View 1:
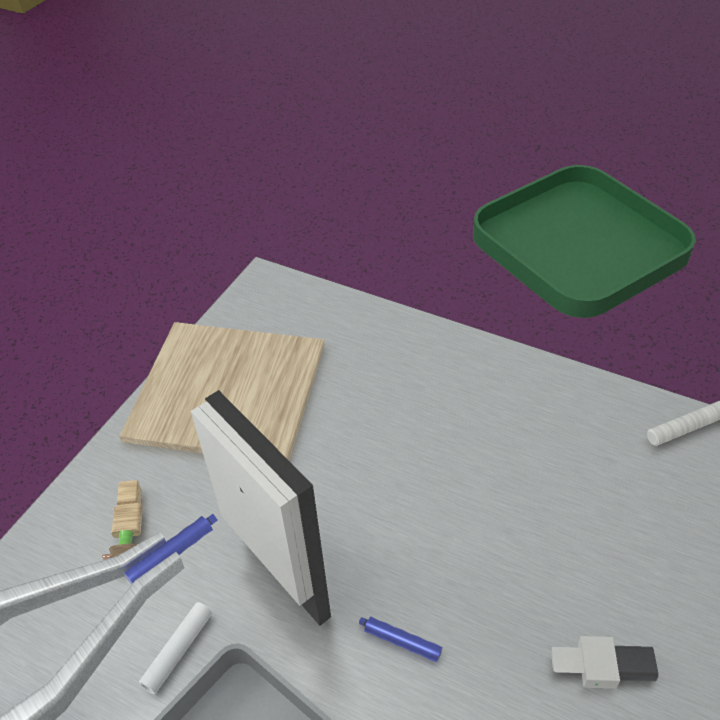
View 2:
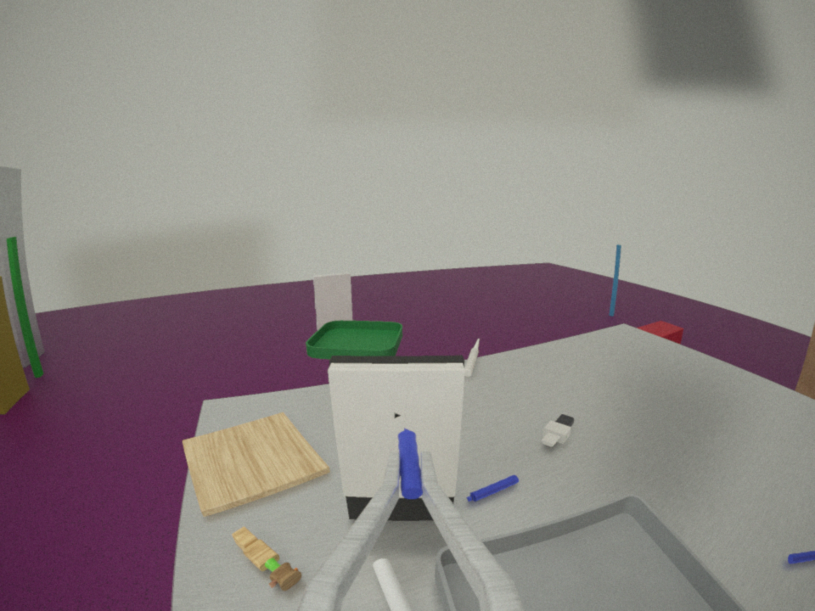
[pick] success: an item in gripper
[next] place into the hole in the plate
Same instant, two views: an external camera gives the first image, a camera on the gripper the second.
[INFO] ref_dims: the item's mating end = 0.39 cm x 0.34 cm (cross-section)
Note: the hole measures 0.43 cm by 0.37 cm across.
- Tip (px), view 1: (215, 517)
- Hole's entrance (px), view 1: (241, 490)
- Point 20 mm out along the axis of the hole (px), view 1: (205, 515)
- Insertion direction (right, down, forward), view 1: [0.76, -0.50, 0.42]
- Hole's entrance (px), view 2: (396, 415)
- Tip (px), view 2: (406, 430)
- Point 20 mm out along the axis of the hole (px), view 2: (395, 437)
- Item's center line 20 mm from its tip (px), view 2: (408, 455)
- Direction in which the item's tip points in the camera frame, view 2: [-0.05, -0.23, 0.97]
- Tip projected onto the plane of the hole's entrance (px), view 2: (406, 411)
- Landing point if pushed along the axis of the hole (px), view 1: (247, 494)

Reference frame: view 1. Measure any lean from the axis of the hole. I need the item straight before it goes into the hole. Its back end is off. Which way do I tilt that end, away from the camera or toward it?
Away from the camera.

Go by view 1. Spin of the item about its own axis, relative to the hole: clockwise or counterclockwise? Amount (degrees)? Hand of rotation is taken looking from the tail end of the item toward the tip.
Unclear from this view: somewhere between 15° clockwise and 21° counterclockwise. I'd look again from closer, or from another side.

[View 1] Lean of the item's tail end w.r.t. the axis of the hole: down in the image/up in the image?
Down

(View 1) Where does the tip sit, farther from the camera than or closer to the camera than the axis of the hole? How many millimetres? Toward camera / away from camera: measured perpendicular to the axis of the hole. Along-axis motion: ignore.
5 mm closer

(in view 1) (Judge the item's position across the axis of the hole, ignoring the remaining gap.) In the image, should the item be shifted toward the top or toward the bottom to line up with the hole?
Toward the top

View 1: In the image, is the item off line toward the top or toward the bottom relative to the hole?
Toward the bottom

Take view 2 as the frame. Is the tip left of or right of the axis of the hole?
Right

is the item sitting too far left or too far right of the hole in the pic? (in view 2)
too far right
